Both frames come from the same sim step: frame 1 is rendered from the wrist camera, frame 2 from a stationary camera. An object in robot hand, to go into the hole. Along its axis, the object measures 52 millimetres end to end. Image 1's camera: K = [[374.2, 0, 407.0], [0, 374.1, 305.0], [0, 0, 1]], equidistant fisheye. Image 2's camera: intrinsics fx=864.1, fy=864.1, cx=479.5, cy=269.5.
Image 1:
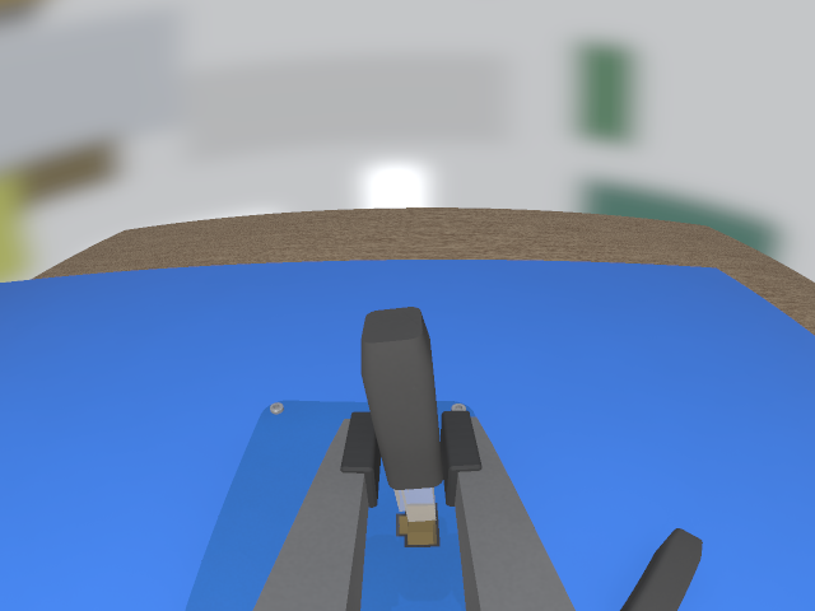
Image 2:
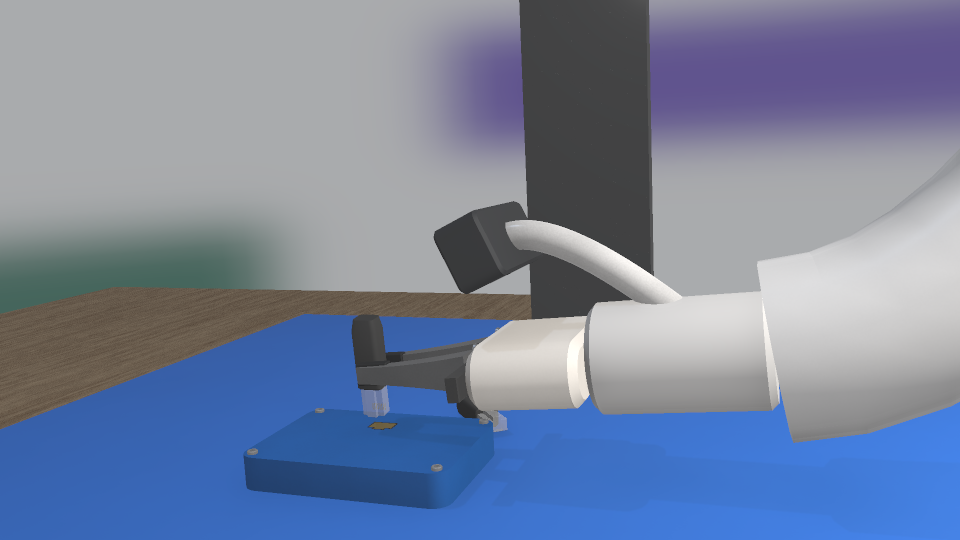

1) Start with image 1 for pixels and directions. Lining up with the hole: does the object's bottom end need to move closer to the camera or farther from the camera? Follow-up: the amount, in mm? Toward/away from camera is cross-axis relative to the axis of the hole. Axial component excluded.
closer, 3.0 mm

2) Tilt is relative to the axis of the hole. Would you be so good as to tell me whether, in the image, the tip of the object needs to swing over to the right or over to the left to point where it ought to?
It needs to swing 6° over to the left.

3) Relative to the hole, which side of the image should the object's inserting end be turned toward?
Left

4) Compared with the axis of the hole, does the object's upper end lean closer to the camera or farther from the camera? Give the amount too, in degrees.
0 degrees

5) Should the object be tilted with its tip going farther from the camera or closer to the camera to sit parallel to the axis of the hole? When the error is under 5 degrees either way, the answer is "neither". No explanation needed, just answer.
neither

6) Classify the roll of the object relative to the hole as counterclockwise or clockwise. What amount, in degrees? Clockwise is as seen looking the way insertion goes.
0 degrees
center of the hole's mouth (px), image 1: (421, 524)
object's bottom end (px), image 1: (421, 502)
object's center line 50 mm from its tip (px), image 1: (393, 331)
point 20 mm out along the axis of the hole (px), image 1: (422, 479)
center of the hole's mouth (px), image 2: (382, 425)
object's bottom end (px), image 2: (376, 413)
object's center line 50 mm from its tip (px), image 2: (366, 320)
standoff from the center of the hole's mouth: 6.3 mm
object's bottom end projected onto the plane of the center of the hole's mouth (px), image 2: (377, 424)
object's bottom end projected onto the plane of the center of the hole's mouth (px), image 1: (421, 515)

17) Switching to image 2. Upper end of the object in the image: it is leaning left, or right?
left

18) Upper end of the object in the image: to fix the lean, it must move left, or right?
right

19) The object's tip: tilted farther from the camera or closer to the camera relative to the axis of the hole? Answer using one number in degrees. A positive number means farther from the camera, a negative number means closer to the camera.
5

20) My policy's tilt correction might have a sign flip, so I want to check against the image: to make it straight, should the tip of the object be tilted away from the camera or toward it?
The tip should be tilted toward the camera.
